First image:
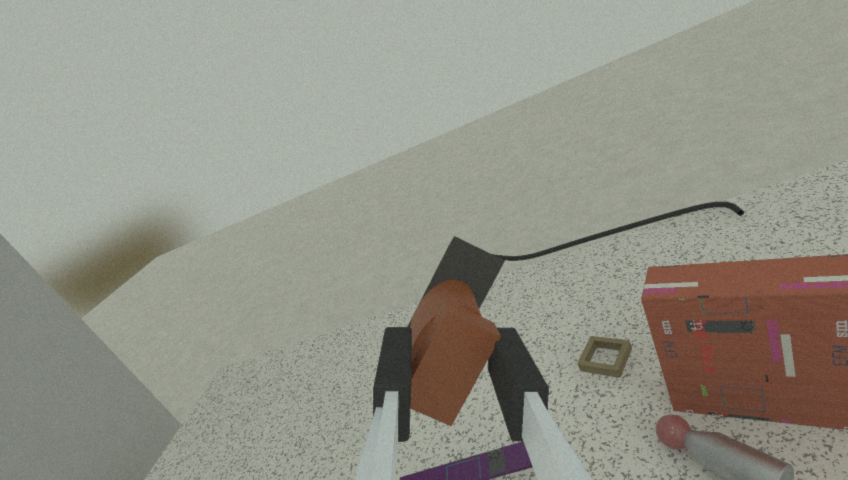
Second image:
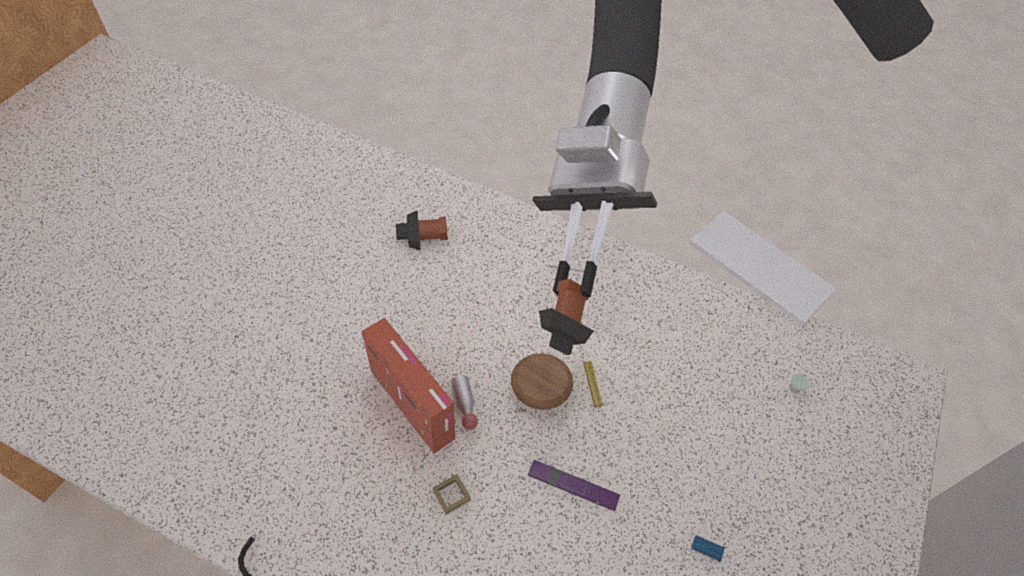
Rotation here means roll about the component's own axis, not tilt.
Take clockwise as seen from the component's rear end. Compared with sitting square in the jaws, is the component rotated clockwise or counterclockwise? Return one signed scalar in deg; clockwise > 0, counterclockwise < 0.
26
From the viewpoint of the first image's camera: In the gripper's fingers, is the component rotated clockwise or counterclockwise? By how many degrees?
26° clockwise
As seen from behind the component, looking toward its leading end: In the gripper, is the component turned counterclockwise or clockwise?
Clockwise
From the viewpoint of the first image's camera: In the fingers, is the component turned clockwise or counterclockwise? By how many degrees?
26° clockwise
